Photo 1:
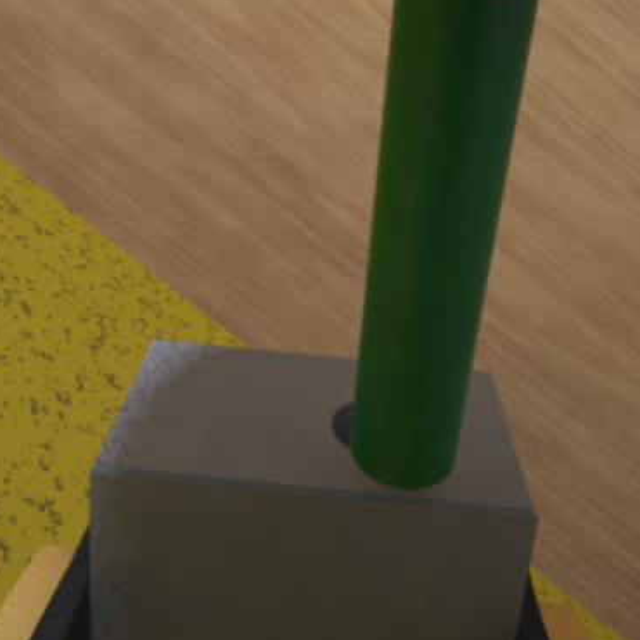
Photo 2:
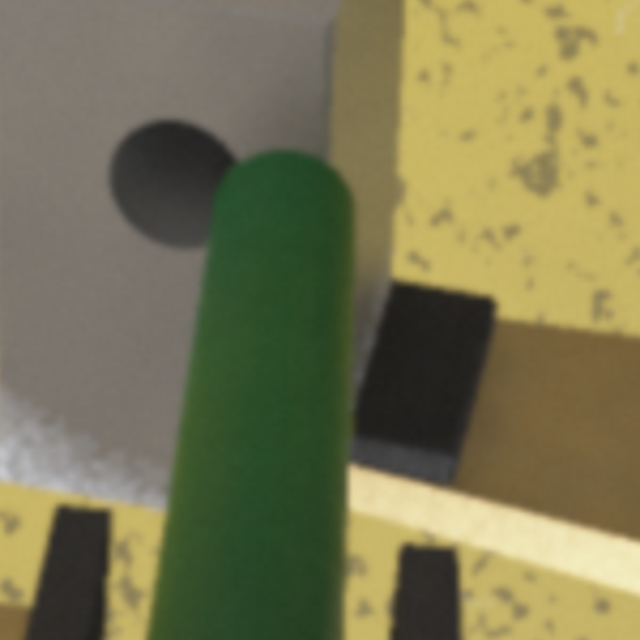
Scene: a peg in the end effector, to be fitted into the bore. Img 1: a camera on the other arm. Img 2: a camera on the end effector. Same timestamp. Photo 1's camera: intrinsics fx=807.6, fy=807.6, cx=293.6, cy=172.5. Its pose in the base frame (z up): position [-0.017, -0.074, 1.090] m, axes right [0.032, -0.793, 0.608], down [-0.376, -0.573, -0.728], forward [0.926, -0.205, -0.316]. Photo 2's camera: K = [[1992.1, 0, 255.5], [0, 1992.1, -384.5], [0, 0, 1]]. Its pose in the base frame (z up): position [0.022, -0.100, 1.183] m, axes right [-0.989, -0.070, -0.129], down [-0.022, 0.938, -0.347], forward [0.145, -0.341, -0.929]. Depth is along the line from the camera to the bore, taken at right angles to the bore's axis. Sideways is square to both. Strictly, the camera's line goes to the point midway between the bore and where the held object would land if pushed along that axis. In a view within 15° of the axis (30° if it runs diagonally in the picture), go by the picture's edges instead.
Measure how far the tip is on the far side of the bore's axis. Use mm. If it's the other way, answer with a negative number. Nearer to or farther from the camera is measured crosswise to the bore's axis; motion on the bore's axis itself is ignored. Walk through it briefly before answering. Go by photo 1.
Photo 1: tip at (402, 447), bore at (379, 427)
Photo 2: tip at (285, 213), bore at (177, 185)
Let g be the gap along the axis, d the offset away from photo 1's camera, and s the offset to the right in photo 1
s ≈ 2.2 mm
In photo 1 it looks -1.3 mm out along the axis: 0.83 g + 0.56 d - 0.01 s = -1.3
In photo 2 it looks 6.6 mm across the axis (right is positive): -0.96 d - 0.3 s = 6.6
Solving: g = 3.6 mm, d = -7.6 mm
Final answer: -7.6
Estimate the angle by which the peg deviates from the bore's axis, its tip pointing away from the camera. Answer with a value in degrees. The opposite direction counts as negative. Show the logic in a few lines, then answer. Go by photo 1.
If it were straight, the peg would be seen about 55° from end-on
It's seen about 45° from end-on
Its tail end leans 55 - 45 = 10° nearer to the camera, so its tip points further from the camera
Final answer: 10
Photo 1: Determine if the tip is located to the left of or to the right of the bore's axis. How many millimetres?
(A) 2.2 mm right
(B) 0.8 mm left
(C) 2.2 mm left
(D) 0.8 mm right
A
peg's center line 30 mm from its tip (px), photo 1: (449, 112)
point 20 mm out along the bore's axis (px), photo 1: (402, 227)
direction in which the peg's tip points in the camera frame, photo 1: [-0.04, 0.89, 0.45]
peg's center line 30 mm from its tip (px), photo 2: (252, 565)
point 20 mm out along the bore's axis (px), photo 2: (78, 370)
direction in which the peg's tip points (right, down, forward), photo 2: [0.06, -0.25, 0.97]
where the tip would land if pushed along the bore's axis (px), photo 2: (297, 184)
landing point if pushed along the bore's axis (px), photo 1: (397, 483)
